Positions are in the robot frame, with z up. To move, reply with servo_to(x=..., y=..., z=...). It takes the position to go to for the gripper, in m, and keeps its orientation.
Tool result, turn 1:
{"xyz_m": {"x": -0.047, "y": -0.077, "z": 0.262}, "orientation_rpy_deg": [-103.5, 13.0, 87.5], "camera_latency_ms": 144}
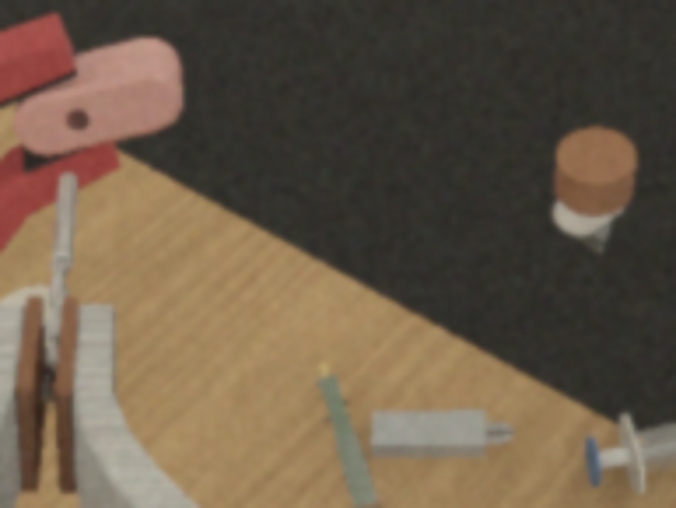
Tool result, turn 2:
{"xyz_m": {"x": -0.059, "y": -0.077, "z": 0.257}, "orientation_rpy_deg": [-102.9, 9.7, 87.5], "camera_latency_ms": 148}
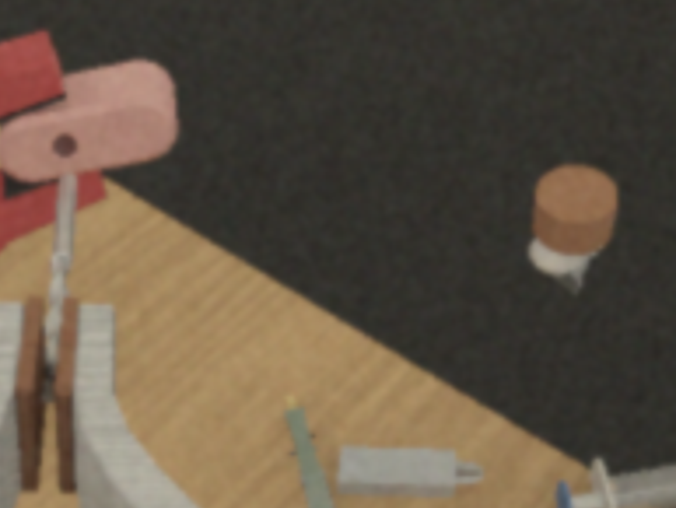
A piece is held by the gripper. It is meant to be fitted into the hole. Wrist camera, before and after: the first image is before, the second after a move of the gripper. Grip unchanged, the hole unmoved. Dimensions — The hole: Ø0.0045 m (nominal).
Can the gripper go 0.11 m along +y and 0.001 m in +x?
servo_to(x=-0.058, y=0.033, z=0.257)
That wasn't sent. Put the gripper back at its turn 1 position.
servo_to(x=-0.047, y=-0.077, z=0.262)
